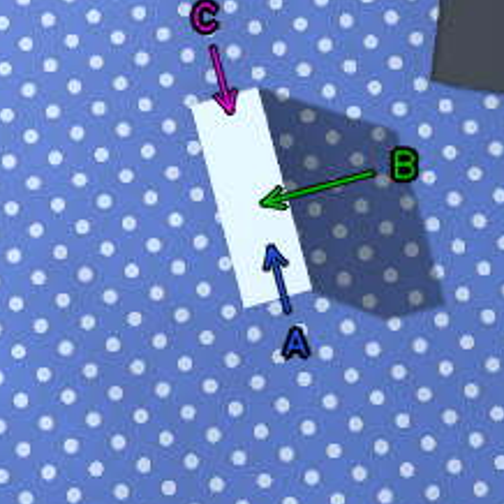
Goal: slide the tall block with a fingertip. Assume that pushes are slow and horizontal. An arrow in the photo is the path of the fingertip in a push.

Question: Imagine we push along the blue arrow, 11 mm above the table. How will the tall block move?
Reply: It slides along with almost no turn.
